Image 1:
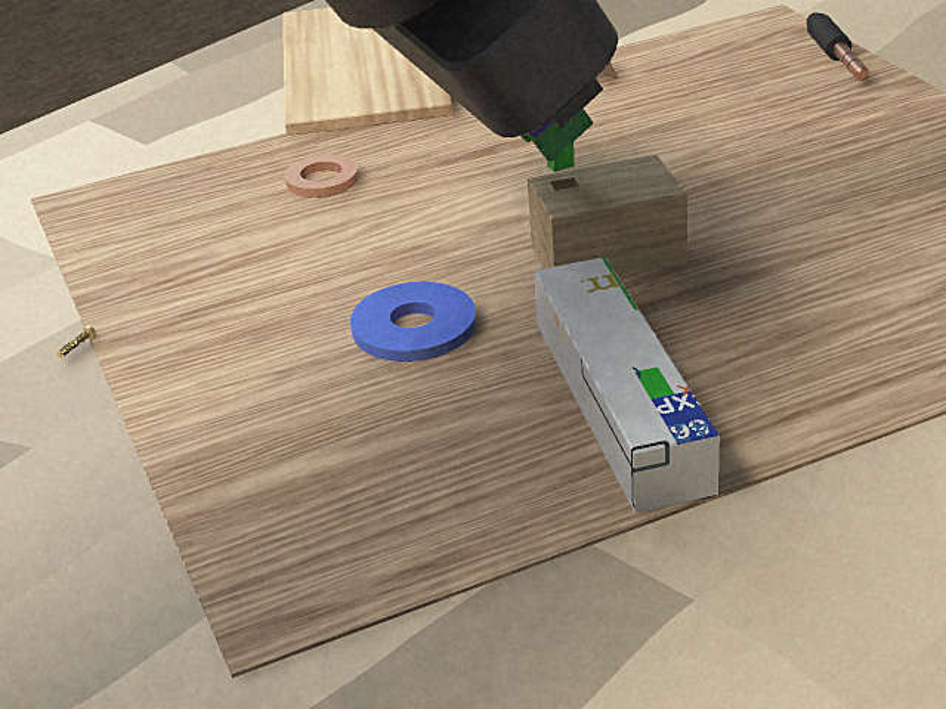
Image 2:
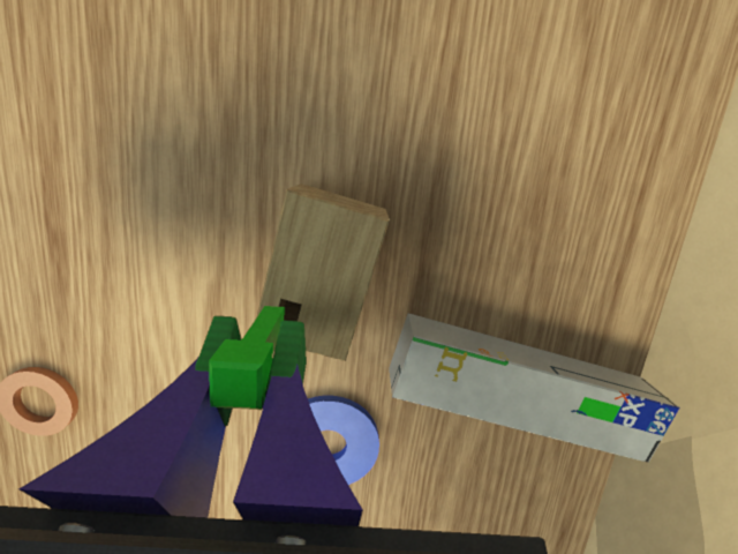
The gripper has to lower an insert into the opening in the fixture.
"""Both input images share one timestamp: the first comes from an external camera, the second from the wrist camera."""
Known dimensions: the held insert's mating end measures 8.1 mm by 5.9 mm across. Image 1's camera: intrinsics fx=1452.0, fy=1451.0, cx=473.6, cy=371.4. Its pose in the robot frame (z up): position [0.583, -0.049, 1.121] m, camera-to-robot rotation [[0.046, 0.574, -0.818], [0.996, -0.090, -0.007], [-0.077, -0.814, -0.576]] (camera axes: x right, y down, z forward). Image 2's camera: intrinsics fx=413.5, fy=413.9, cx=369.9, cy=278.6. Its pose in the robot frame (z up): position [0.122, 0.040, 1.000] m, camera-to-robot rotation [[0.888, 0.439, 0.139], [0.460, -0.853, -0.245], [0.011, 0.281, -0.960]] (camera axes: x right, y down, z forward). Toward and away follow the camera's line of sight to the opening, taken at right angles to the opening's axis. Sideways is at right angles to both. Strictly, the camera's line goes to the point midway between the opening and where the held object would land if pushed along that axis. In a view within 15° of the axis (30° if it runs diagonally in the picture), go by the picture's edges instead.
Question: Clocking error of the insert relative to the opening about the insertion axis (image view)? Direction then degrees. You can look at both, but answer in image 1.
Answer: CCW 12 deg
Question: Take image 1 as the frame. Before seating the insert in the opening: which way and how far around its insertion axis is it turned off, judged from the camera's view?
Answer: counterclockwise 12°
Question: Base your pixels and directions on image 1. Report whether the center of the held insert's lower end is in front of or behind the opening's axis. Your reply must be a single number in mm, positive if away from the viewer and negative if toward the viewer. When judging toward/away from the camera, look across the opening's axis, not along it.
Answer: +3
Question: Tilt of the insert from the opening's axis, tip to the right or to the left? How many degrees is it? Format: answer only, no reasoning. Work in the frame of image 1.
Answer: 0°
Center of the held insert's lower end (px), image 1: (560, 166)
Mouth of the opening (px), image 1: (564, 183)
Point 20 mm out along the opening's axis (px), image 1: (562, 133)
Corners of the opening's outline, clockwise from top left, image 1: (549, 181), (574, 177), (579, 185), (555, 190)
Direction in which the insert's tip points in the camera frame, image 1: [0.08, 0.81, 0.58]
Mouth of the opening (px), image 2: (287, 314)
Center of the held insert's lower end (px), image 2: (274, 318)
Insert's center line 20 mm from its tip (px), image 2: (257, 347)
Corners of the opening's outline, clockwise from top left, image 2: (280, 298), (302, 304), (295, 329), (274, 324)
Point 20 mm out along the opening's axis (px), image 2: (274, 340)
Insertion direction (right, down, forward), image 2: [-0.01, -0.28, 0.96]
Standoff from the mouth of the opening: 6 mm
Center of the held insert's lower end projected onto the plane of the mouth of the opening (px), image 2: (277, 312)
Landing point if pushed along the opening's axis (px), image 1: (561, 179)
